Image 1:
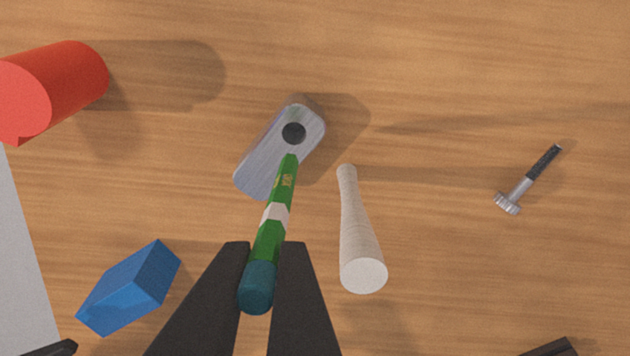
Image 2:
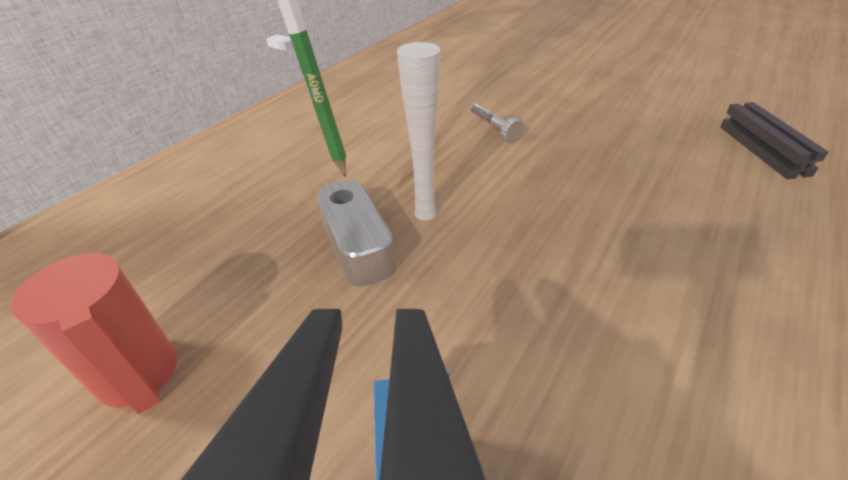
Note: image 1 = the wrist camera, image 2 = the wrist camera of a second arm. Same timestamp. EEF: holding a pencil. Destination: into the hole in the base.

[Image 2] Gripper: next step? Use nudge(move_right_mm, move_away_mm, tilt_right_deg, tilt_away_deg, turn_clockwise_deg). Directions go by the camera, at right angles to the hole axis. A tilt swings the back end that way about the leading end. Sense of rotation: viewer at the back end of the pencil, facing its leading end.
nudge(-4.1, 4.5, 7, -5, 0)

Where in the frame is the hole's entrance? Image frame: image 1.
(294, 133)

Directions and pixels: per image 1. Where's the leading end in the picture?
(291, 154)

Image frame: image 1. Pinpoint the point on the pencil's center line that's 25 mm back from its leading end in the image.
(288, 167)

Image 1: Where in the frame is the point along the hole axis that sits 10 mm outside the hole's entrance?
(293, 140)

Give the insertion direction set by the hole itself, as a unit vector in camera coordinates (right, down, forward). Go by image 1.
[0.00, -0.47, 0.88]

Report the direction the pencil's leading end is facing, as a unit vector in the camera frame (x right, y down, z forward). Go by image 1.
[0.02, -0.34, 0.94]

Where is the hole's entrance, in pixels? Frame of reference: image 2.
(341, 196)

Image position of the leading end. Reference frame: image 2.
(345, 176)

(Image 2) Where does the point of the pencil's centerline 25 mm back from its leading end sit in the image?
(332, 137)

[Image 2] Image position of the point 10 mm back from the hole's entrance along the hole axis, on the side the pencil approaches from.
(339, 183)

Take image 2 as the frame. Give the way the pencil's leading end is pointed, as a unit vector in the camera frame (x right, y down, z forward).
[0.17, 0.77, 0.62]

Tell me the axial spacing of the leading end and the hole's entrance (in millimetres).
16.7

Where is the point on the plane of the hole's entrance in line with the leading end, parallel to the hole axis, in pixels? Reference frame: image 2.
(349, 200)

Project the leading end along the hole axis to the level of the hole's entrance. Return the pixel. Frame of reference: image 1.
(293, 143)

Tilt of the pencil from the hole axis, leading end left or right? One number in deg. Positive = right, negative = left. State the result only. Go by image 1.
+2.2
